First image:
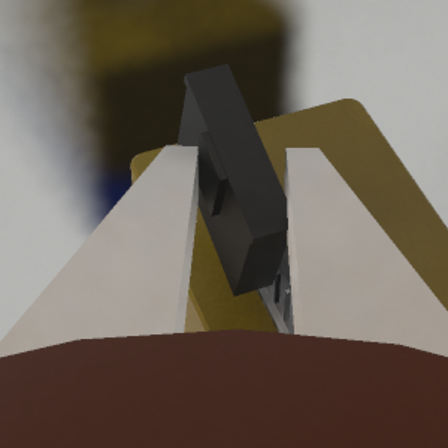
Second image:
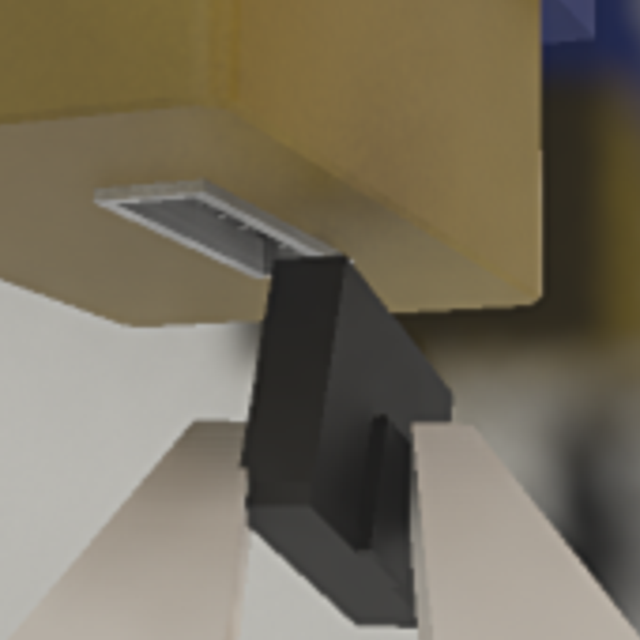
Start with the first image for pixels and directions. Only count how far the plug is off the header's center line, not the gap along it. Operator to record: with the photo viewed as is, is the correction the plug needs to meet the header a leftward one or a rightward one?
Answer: Rightward

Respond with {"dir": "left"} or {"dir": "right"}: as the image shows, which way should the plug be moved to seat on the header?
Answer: {"dir": "right"}

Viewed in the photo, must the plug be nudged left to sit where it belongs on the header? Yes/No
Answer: No

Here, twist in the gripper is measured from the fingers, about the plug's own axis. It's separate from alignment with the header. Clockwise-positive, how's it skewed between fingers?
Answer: -22°

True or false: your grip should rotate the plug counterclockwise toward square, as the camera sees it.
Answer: False

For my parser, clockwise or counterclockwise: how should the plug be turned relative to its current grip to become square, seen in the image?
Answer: clockwise

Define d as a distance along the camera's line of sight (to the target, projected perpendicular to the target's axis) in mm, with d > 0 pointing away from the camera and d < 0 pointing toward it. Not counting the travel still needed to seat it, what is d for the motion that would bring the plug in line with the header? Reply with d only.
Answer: -11.8

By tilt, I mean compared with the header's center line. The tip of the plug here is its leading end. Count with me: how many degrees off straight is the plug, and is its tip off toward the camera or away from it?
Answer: 14 degrees, away from the camera.

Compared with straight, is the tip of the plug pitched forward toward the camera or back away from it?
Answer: The tip is pitched back away from the camera.

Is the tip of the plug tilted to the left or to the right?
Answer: The tip is tilted to the left.

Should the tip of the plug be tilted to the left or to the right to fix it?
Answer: The tip should be tilted to the right.
